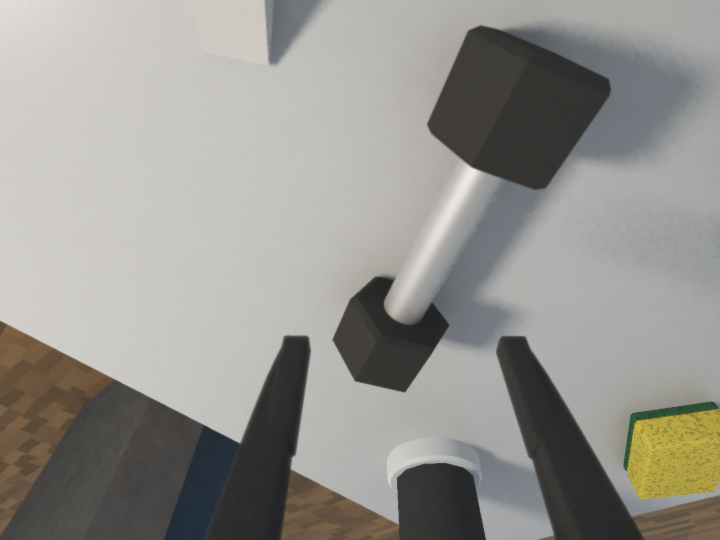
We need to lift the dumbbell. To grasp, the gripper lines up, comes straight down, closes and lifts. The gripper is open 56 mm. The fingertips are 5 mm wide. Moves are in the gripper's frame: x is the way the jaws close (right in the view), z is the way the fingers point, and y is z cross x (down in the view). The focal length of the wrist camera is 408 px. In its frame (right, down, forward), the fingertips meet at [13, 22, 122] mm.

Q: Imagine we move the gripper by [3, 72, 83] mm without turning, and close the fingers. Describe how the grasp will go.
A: It slips out of the fingers as they lift.

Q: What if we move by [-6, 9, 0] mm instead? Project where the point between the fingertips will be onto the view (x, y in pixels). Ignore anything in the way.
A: [381, 363]

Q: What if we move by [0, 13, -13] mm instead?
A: [403, 408]

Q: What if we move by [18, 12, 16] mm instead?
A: [449, 331]

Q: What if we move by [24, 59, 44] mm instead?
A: [441, 357]
